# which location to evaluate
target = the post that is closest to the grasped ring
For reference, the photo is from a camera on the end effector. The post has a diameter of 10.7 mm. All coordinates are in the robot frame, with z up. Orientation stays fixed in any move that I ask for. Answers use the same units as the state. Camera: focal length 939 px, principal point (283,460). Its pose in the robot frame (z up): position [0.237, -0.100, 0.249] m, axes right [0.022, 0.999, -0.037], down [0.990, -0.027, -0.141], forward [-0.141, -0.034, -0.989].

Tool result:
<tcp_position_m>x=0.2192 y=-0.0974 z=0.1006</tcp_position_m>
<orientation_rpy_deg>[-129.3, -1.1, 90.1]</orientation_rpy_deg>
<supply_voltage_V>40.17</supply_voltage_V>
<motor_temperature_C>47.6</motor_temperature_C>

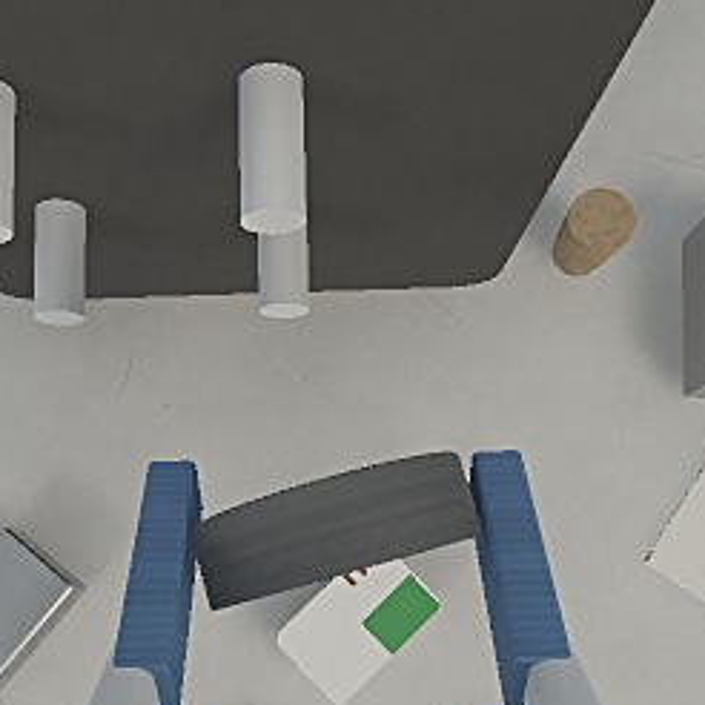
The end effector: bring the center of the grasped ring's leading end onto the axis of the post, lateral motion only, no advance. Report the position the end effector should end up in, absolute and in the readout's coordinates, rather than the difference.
x=0.2192 y=-0.1043 z=0.0970
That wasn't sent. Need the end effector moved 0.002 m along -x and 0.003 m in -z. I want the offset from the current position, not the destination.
x=-0.0020 y=0.0000 z=-0.0030
